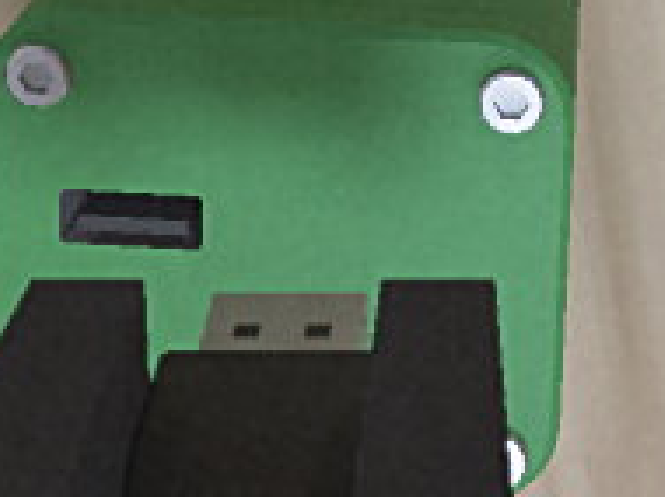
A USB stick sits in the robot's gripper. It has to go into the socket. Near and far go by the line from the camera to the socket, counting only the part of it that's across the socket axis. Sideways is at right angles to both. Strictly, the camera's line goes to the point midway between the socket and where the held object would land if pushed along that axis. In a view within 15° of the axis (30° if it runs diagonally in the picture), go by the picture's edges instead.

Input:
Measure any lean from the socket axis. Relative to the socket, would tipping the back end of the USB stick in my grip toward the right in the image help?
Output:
No
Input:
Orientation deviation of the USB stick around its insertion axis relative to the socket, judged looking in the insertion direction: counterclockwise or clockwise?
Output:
counterclockwise
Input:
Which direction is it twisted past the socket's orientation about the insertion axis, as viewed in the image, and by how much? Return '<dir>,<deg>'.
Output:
counterclockwise,2
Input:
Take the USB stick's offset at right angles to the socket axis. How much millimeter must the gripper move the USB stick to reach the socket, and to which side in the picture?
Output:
15.2 mm to the left
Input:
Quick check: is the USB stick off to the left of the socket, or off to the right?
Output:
It's off to the right.
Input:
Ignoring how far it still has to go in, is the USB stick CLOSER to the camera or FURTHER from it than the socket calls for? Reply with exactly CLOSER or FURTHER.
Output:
CLOSER
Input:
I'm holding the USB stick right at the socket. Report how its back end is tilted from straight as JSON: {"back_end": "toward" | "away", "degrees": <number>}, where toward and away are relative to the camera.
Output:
{"back_end": "away", "degrees": 3}
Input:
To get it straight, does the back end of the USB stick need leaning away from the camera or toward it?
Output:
Toward the camera
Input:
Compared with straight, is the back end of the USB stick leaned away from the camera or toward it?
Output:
Away from the camera
